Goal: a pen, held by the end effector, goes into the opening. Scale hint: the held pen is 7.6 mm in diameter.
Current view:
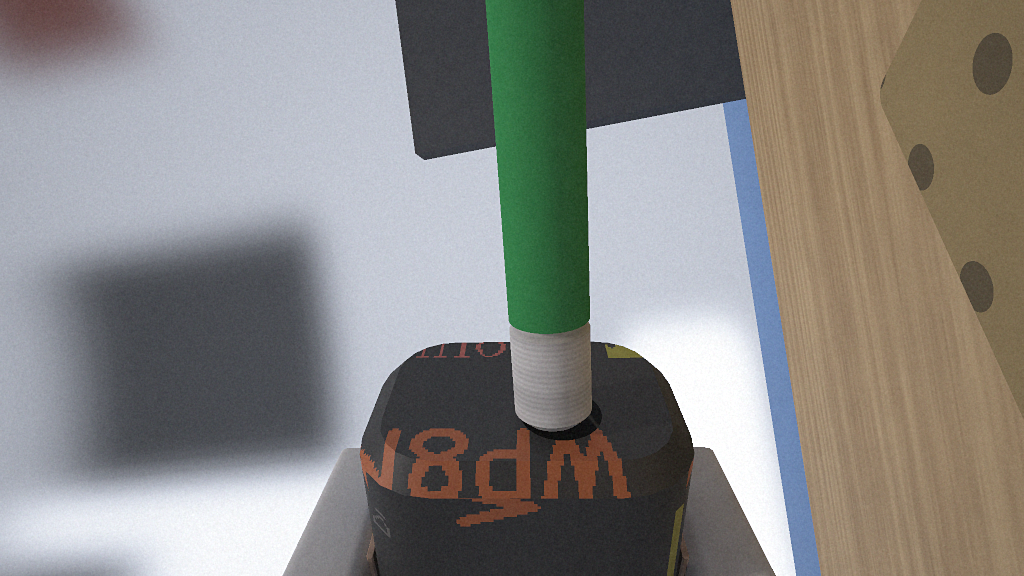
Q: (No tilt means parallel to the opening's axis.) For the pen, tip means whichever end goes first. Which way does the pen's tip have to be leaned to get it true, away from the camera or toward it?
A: Away
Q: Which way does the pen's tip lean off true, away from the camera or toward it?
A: Toward
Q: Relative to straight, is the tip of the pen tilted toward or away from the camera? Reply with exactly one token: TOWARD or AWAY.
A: TOWARD
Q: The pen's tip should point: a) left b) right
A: a
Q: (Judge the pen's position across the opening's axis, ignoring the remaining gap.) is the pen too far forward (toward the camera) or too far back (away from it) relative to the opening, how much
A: too far forward, 1 mm
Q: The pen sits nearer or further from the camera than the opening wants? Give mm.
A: Nearer, 1 mm.
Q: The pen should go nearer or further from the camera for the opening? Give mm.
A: Further, 1 mm.
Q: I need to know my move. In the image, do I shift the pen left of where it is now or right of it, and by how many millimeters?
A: Right of it, 1 mm
